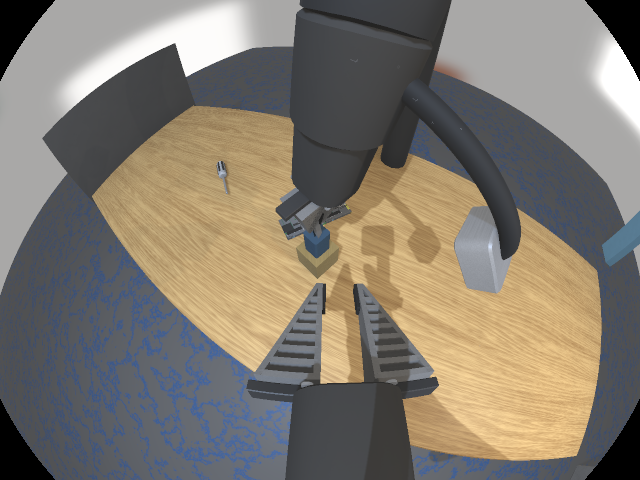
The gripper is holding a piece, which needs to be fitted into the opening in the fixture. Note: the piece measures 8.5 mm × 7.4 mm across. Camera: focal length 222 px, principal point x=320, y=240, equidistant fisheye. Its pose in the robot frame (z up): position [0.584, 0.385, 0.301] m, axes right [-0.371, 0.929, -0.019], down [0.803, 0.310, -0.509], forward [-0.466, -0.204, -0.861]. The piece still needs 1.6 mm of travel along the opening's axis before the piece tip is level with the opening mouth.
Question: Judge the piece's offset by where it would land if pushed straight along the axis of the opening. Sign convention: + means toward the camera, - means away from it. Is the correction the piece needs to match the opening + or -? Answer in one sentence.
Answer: The correction is -.

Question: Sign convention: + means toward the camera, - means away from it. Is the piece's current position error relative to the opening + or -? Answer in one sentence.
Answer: The error is +.

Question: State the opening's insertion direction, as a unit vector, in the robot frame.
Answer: [0.00, 0.00, -1.00]

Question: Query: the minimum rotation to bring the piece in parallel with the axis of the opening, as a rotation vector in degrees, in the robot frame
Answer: [-4, -6, 0]

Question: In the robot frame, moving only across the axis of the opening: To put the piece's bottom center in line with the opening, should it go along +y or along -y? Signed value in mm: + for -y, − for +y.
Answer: 4.1

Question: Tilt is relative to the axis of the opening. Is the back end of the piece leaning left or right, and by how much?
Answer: Left, 6°

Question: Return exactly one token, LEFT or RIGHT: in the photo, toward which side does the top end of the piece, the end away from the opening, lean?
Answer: LEFT

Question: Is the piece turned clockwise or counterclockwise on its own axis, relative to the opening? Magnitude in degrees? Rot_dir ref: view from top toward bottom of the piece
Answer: Unclear from this view: probably between 3° counterclockwise and 42° counterclockwise. I'd look again from closer, or from another side.
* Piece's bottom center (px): x=318, y=234
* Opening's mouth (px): x=315, y=233
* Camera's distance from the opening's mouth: 26.4 cm
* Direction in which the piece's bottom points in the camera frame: [0.12, 0.44, 0.89]
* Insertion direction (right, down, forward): [0.02, 0.51, 0.86]
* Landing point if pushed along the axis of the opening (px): x=318, y=235
